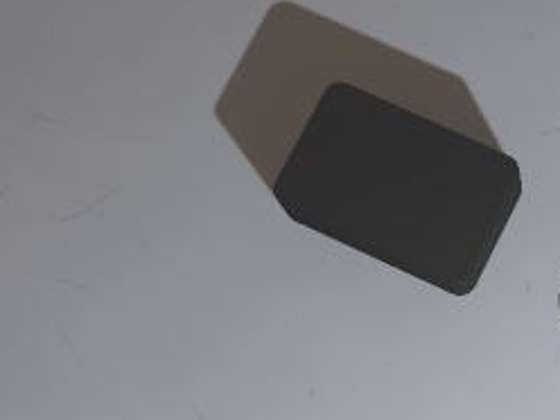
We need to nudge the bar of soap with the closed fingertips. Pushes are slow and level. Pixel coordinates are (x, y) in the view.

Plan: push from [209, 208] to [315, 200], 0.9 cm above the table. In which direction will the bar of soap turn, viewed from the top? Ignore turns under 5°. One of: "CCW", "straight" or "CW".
straight
